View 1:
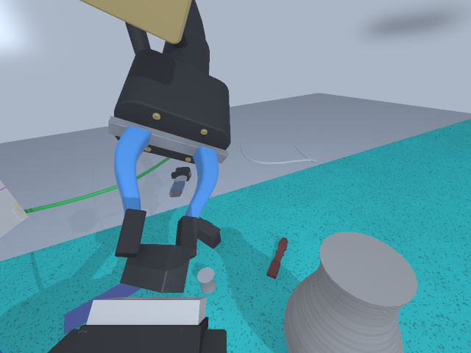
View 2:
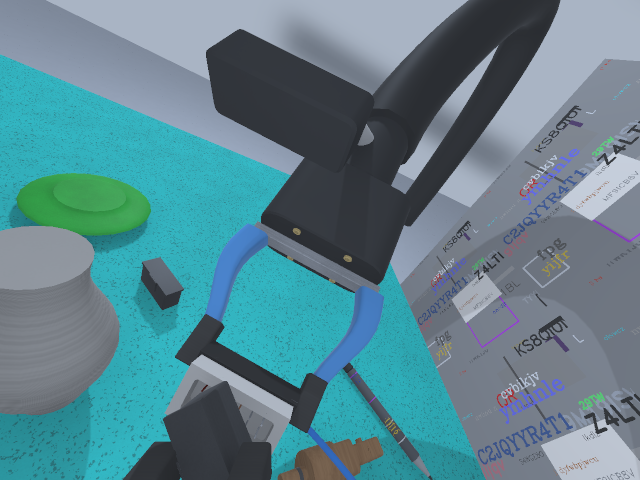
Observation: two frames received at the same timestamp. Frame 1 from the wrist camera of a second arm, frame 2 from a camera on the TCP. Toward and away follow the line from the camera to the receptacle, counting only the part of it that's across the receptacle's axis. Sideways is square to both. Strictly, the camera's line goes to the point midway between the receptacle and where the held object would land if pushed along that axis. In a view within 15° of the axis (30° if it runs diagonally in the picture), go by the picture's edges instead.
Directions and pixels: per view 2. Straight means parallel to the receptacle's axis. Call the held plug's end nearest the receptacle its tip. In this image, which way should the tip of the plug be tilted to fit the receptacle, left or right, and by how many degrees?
Left, 6 degrees

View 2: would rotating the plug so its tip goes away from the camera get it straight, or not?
no

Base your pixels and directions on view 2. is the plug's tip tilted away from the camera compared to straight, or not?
yes

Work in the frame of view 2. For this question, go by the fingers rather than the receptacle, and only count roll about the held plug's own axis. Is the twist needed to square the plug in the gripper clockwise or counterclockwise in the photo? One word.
clockwise

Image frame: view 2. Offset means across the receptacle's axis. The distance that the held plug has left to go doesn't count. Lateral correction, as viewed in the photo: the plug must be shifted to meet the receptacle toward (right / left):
Left

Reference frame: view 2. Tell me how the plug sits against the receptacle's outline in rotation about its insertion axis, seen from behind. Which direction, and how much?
Clockwise, 35 degrees

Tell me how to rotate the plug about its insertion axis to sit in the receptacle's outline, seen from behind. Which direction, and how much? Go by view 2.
Counterclockwise, 35 degrees

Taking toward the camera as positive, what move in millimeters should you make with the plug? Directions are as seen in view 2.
1 mm

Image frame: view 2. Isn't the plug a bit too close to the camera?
No

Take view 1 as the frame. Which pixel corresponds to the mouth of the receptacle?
(156, 298)

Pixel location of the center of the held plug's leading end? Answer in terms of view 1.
(150, 287)

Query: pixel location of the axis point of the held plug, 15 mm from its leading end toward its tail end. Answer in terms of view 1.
(157, 257)

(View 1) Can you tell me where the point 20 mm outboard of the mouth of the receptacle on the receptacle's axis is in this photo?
(162, 257)

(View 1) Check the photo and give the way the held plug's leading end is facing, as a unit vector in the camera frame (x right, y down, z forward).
[-0.10, 0.90, -0.43]

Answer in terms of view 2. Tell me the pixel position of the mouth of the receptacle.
(226, 416)

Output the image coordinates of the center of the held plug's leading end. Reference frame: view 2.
(230, 432)

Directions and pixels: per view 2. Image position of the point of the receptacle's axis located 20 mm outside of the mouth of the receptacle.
(205, 451)

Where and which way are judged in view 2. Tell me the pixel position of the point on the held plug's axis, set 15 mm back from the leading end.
(212, 456)

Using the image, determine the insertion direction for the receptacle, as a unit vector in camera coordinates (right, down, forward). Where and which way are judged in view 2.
[0.04, 0.03, 1.00]

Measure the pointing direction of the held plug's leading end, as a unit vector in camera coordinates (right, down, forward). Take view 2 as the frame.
[0.10, 0.13, 0.99]

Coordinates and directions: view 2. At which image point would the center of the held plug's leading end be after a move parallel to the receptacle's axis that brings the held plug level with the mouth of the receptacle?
(234, 424)

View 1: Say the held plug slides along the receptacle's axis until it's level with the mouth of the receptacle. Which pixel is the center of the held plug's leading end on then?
(148, 298)

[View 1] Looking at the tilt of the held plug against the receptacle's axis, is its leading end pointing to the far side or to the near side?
far side

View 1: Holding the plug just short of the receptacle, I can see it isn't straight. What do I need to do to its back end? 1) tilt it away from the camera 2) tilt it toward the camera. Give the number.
1

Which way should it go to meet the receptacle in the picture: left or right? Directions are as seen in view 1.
Right

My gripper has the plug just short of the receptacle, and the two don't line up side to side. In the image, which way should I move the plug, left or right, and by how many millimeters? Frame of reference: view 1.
Right, 4 mm
